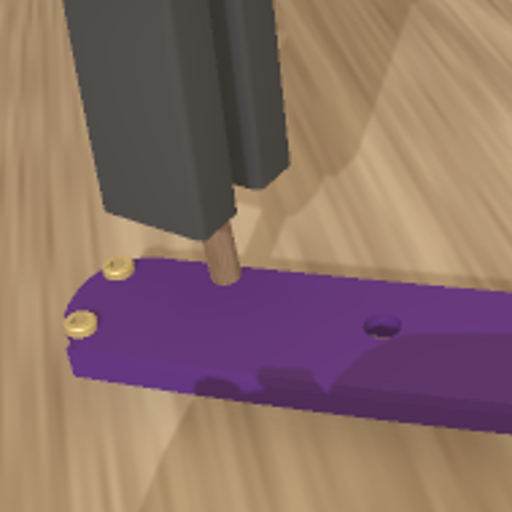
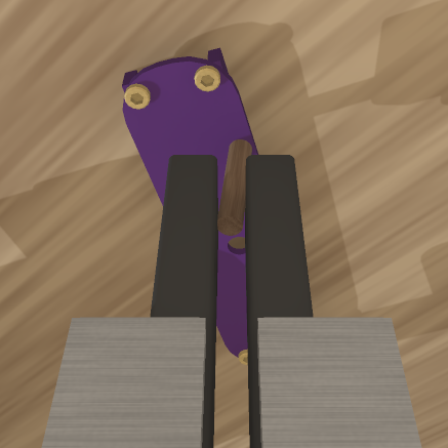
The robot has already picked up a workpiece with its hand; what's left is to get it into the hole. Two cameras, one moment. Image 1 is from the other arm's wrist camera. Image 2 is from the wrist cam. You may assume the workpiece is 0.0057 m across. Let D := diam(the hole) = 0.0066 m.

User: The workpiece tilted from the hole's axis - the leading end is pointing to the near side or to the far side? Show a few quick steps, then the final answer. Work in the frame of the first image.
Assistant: If it were straight, the workpiece would be seen about 54° from end-on
It's seen about 50° from end-on
Its tail end leans 54 - 50 = 4° to the near side, so its leading end points to the far side
Final answer: Far side
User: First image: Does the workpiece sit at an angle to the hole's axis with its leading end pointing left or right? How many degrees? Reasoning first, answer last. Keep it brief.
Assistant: Leading end at [226, 274]
10 mm back along its center line: [216, 232]
If it were straight, that would be at [219, 229]
The difference has a component of 2.7 px left
At about 5.65 px/mm, that's 2.7 / 5.65 = 0.5 mm
Its tail end leans asin(0.5 / 10) = 3° that way, so its leading end points right
Final answer: 3 deg right
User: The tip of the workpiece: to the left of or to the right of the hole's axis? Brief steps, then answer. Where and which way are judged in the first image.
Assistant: Leading end at [226, 274], hole at [382, 325]
Gap along the axis ≈ 0.4 mm
Pushed straight in, it lands at [226, 276]
Its miss has a component of 149.4 px left
Scale that way ≈ 5.72 px/mm
Offset = 149.4 / 5.72 = 26.1 mm
Final answer: Left
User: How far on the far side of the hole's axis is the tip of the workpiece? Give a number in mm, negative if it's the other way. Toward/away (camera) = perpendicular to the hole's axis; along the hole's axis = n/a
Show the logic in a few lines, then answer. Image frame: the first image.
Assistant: The first image: leading end at [226, 274], hole at [382, 325]
The second image: leading end at [240, 149], hole at [239, 245]
Let g be the gap along the axis, d the offset away from the first image's camera, and s the offset to the right in the first image
s ≈ -26.1 mm
In the first image it looks 10.8 mm out along the axis: 0.77 g + 0.64 d + 0.06 s = 10.8
In the second image it looks -23.6 mm out along the axis: 0.67 g - 0.42 d + 0.61 s = -23.6
Solving: g = 0.4 mm, d = 18.9 mm
Final answer: +18.9
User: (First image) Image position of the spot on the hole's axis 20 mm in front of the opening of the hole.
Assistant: [376, 228]
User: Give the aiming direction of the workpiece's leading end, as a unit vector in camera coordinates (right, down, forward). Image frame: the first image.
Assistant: [0.10, 0.81, 0.57]
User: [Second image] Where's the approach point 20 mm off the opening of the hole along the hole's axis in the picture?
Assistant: [240, 299]
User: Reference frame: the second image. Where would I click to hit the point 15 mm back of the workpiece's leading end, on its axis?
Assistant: [235, 186]
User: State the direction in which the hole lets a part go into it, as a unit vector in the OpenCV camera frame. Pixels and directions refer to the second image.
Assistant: [0.00, -0.64, 0.77]
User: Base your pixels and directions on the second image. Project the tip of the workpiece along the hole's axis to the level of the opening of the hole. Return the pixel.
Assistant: [240, 148]
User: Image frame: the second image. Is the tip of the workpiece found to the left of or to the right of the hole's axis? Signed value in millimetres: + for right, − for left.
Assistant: +0.7
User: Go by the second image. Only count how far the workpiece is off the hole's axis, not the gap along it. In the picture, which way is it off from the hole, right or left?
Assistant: right
